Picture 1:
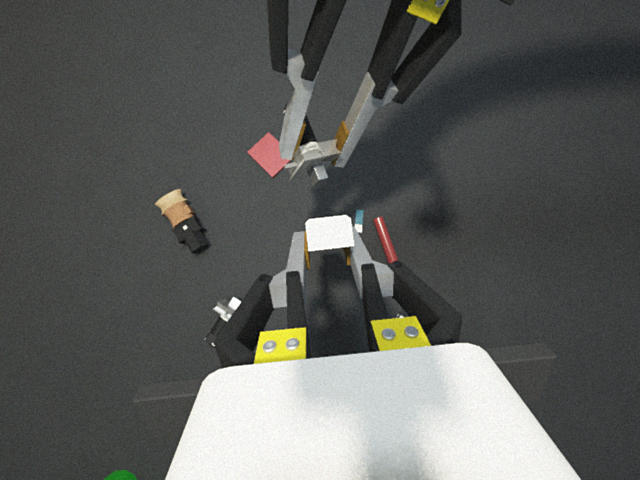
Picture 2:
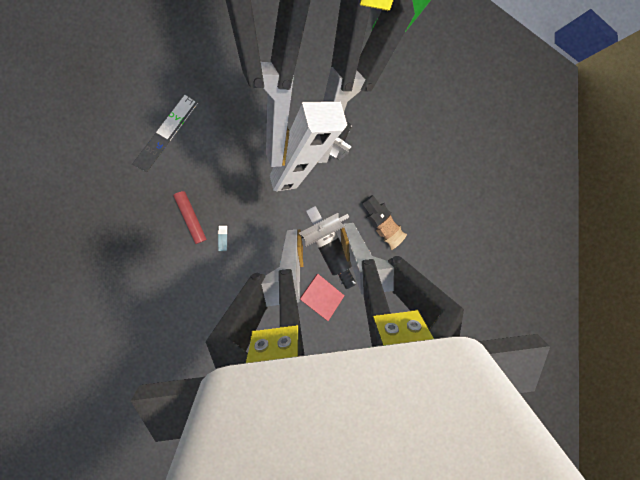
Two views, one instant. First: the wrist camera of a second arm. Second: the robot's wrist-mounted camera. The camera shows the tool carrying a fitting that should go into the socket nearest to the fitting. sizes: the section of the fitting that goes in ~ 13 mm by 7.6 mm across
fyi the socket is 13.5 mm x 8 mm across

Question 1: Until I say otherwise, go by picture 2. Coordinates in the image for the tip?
(310, 209)

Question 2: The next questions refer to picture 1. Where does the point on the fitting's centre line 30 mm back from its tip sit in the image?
(305, 143)

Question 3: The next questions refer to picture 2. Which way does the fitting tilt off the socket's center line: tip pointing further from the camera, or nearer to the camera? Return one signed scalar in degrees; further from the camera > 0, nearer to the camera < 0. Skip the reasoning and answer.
-6

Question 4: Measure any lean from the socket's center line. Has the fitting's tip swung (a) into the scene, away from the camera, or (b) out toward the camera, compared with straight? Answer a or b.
b

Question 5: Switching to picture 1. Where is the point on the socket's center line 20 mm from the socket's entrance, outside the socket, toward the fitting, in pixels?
(322, 197)

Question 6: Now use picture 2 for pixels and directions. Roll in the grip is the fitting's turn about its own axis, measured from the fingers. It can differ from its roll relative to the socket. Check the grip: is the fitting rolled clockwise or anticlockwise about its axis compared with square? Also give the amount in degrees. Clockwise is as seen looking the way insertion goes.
0 degrees

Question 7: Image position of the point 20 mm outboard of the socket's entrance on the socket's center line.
(307, 194)

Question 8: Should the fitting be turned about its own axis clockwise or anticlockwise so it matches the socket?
Clockwise

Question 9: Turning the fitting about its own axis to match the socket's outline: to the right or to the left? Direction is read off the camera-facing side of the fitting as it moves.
Right

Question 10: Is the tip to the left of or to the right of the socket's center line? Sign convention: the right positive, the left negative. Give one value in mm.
-0.1

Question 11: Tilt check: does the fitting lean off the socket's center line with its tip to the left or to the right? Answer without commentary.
Left

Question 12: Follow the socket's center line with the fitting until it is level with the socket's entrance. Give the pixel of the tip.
(300, 167)

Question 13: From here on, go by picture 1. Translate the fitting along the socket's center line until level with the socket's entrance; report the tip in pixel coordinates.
(325, 225)

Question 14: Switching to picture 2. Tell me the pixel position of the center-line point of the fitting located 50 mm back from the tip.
(343, 271)

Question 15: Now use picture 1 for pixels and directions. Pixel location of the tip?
(320, 182)

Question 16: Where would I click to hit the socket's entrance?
(325, 225)

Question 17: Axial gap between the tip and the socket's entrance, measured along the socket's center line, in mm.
31.1 mm

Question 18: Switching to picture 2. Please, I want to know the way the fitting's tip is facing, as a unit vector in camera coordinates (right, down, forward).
[-0.46, -0.89, -0.01]

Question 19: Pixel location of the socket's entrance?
(300, 167)
